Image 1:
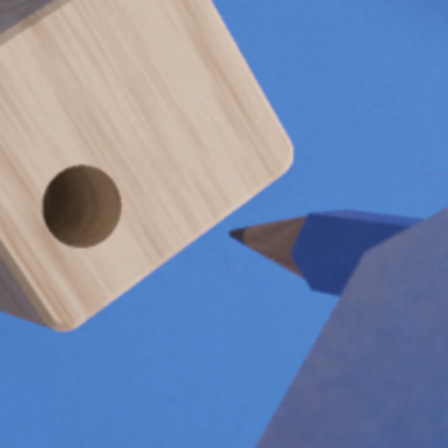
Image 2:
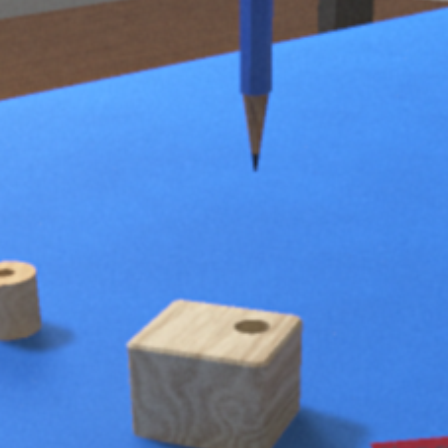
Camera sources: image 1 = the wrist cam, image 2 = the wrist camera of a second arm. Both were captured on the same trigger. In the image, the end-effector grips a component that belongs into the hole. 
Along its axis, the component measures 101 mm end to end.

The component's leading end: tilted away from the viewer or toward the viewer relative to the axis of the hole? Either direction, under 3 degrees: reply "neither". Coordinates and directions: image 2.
neither
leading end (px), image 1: (232, 233)
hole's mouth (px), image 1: (82, 206)
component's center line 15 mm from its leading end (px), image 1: (301, 245)
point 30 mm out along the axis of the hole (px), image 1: (179, 221)
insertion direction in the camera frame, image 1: [-0.55, -0.09, 0.83]
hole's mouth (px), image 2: (252, 326)
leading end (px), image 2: (255, 171)
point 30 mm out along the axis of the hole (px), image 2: (252, 225)
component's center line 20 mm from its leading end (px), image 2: (255, 93)
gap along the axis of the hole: 45 mm
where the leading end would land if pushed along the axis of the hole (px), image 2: (254, 327)
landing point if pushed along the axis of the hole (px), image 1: (76, 208)
